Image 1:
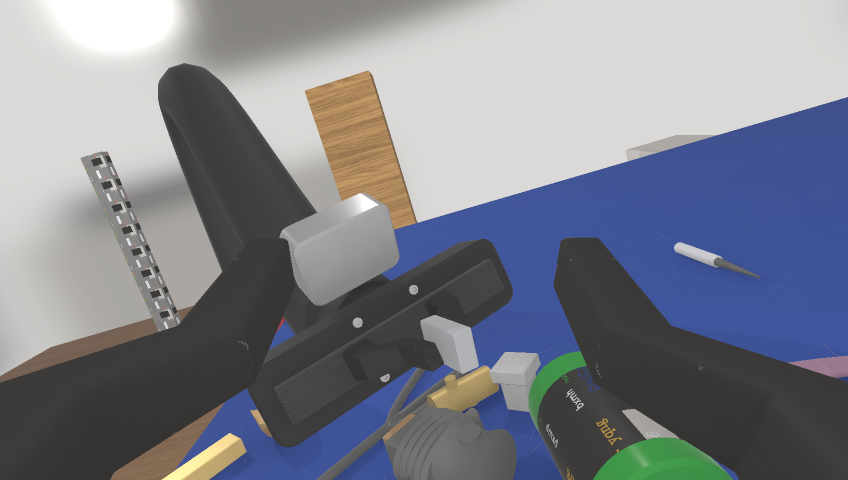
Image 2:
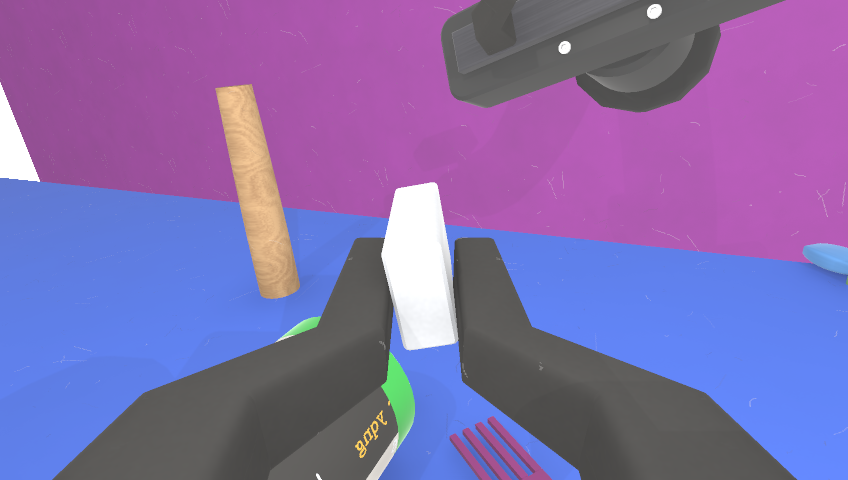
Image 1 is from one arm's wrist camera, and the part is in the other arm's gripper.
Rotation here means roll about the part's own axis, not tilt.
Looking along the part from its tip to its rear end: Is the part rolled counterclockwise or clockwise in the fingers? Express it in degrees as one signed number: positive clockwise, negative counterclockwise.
+10

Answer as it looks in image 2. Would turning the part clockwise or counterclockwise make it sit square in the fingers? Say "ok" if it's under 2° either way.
clockwise
